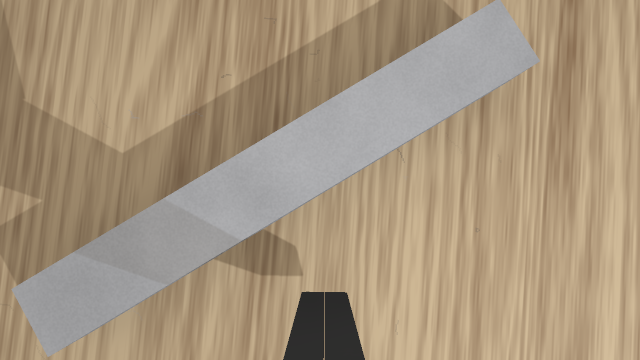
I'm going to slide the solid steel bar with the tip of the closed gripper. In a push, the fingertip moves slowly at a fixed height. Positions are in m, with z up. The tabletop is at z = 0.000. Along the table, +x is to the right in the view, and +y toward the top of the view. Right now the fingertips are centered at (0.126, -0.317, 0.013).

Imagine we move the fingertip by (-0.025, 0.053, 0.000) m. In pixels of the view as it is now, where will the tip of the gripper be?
(241, 127)

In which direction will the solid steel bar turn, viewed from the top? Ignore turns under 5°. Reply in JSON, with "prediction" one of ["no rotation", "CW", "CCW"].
{"prediction": "CW"}

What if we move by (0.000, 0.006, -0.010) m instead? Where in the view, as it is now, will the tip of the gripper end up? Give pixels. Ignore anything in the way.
(325, 275)
